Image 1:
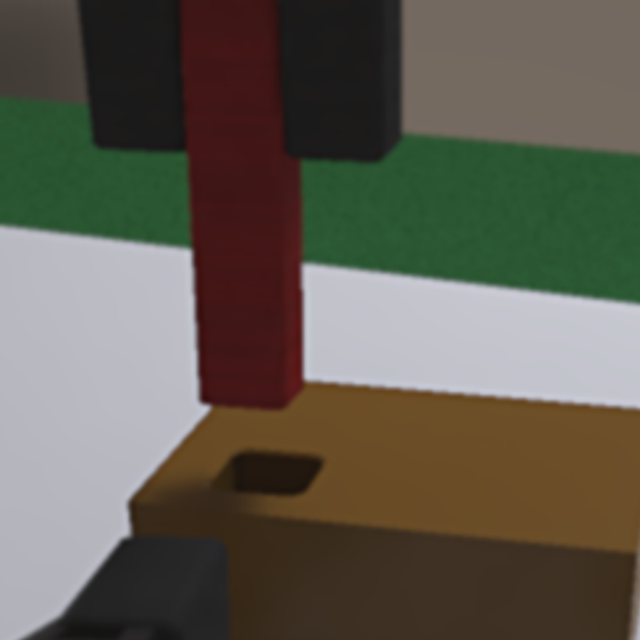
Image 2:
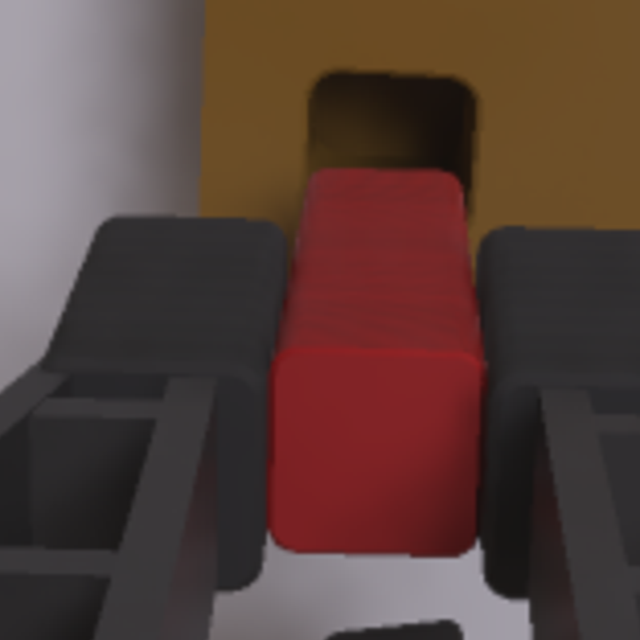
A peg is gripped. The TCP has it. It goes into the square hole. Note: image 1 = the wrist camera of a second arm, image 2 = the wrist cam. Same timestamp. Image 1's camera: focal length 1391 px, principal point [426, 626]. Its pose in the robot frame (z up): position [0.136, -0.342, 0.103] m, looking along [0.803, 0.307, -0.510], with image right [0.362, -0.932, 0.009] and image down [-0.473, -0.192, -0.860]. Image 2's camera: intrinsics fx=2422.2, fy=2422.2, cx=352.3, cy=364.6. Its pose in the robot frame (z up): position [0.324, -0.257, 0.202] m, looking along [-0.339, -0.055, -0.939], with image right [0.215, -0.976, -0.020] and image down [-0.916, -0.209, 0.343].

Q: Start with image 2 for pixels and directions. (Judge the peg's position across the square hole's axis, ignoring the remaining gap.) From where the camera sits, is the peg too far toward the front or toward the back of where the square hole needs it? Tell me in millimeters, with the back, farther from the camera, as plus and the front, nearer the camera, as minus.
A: +3 mm
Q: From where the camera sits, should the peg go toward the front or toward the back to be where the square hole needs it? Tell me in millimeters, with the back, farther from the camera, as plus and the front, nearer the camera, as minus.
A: -3 mm
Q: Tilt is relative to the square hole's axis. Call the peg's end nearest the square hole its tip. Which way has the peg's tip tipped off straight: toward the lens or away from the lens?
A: Away from the lens, by 5°.
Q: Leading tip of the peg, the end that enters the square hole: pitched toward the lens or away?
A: Away
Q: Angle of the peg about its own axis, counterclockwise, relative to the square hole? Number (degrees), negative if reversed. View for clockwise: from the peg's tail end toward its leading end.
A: 1
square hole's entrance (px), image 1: [267, 471]
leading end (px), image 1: [252, 396]
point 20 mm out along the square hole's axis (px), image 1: [258, 316]
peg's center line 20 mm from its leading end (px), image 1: [247, 225]
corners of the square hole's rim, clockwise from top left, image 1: [235, 448], [327, 456], [300, 496], [204, 487]
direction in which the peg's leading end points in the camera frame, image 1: [-0.02, 0.90, 0.43]
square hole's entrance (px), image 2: [389, 158]
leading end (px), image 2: [382, 245]
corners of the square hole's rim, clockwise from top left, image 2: [309, 71], [478, 81], [467, 242], [302, 233]
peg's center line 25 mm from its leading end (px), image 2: [380, 332]
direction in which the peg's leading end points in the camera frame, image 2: [0.02, -0.26, 0.97]
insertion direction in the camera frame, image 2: [0.02, -0.34, 0.94]
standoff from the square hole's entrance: 11 mm
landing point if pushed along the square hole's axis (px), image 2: [384, 200]
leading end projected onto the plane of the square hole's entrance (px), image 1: [257, 481]
